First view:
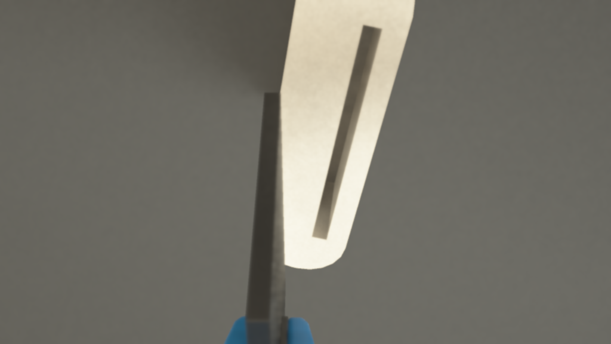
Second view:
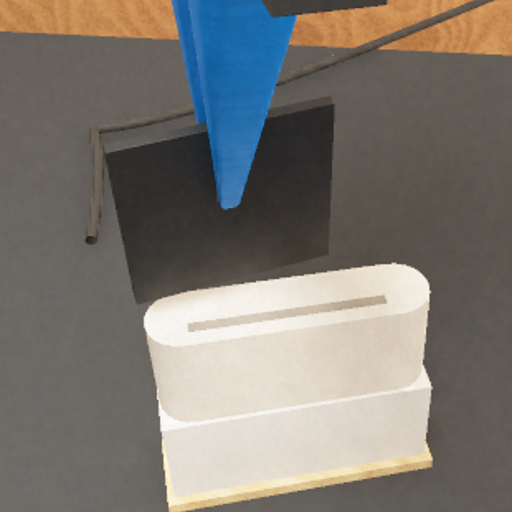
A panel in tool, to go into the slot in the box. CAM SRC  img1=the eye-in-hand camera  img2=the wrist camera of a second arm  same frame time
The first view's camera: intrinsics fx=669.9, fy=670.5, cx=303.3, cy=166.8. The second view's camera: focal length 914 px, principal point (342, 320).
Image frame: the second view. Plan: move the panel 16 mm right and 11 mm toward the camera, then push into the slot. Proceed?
No. Tilt the panel's back end 7 degrees away from the camera, pivoting on its leading end. Turn it 9 degrees clockwise, as seen from its back end. Then make that move, and push it straight in.
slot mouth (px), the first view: (342, 145)
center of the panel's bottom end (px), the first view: (276, 201)
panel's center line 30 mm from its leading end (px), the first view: (271, 300)
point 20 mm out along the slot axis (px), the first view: (335, 202)
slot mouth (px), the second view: (288, 313)
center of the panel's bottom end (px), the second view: (233, 275)
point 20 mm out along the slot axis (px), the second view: (286, 263)
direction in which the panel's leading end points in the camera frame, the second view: [-0.04, 0.63, 0.78]
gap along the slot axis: 7 mm
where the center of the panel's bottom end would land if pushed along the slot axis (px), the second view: (235, 292)
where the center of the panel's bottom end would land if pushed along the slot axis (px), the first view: (280, 182)

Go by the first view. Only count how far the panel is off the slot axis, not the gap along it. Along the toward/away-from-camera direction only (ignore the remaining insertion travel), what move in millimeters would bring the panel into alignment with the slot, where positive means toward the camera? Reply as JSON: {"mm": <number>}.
{"mm": 14}

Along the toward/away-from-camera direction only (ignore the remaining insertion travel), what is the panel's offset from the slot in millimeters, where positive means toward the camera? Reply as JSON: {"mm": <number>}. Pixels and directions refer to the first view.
{"mm": -14}
